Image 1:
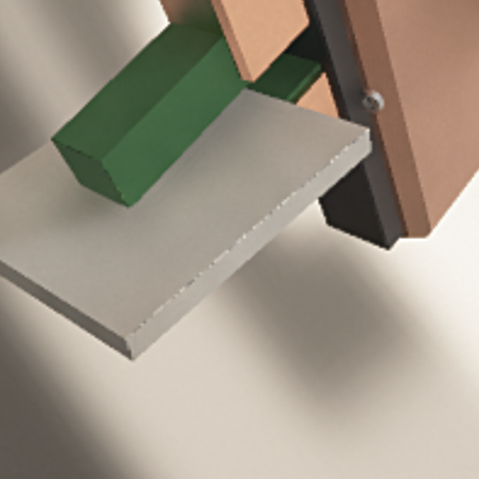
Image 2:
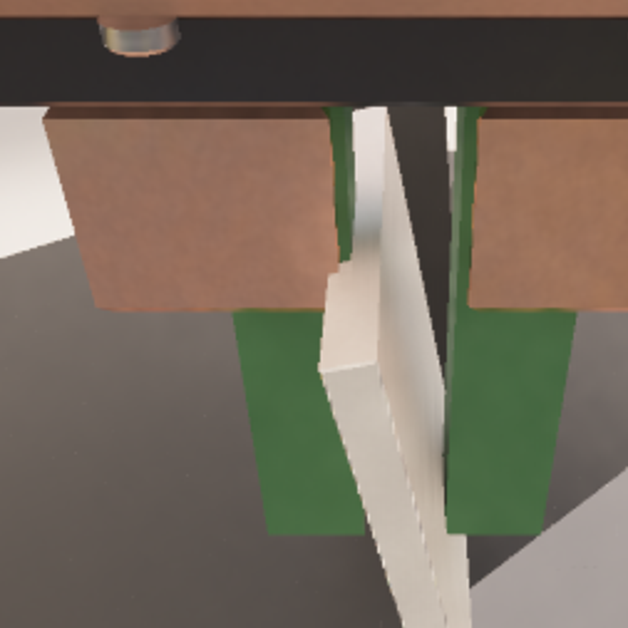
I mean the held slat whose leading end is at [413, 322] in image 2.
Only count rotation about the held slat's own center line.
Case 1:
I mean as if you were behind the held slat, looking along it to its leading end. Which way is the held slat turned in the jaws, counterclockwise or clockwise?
counterclockwise
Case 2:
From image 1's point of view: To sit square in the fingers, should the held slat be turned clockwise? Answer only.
no
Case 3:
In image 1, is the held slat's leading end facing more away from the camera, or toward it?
toward
